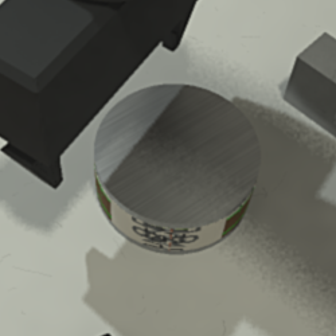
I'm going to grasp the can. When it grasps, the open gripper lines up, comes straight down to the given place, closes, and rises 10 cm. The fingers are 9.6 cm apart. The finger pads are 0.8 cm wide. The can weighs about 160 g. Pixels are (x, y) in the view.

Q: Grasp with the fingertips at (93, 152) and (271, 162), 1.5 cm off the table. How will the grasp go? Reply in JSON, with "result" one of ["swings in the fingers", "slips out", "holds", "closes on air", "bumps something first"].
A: {"result": "holds"}
